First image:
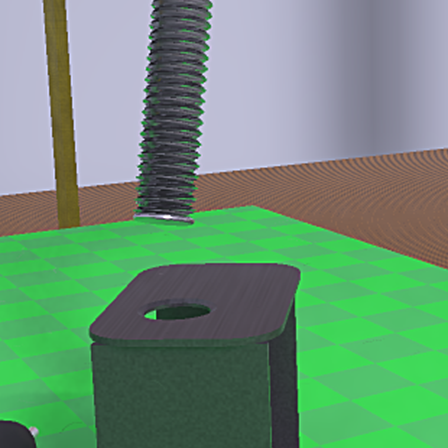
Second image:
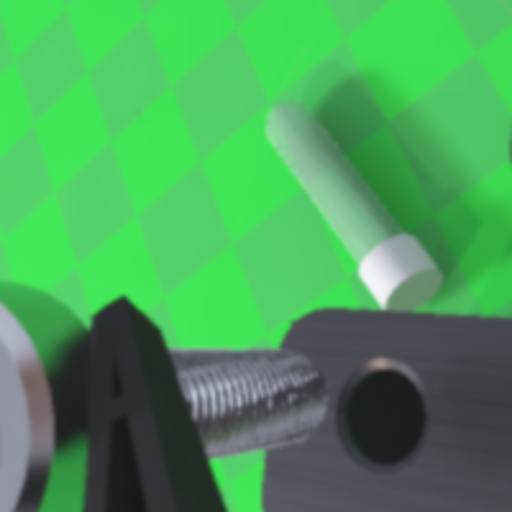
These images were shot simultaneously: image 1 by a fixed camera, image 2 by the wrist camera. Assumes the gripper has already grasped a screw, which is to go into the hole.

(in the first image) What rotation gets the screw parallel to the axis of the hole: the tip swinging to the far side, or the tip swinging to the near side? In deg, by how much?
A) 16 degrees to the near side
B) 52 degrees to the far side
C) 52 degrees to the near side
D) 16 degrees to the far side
D
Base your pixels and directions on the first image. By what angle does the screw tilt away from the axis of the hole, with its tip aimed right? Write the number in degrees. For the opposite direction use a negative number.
-8
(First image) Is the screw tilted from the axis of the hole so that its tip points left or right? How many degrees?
Left, 8 degrees
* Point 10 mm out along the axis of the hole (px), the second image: [355, 413]
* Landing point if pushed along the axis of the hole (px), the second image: [366, 404]
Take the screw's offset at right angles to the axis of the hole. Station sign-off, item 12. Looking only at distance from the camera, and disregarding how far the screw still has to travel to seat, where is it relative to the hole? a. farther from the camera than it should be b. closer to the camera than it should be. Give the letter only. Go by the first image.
b
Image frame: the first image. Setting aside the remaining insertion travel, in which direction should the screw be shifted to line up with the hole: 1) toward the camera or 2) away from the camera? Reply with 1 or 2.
2
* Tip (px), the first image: [163, 222]
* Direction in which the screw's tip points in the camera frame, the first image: [-0.07, 0.99, -0.12]
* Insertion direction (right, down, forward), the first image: [0.02, 0.98, 0.18]
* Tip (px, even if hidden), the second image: [285, 395]
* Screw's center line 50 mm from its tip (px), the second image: [180, 406]
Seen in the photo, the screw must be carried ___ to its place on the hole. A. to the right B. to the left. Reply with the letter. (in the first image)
A
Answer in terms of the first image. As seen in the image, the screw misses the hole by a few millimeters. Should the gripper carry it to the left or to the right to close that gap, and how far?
To the right, 2.9 mm
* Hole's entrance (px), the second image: [381, 415]
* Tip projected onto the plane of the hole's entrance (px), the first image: [168, 312]
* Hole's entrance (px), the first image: [177, 308]
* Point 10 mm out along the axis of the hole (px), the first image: [175, 278]
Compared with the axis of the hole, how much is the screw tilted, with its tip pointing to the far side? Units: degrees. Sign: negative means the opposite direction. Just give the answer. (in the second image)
18
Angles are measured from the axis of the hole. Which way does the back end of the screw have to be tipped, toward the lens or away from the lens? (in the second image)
Away from the lens
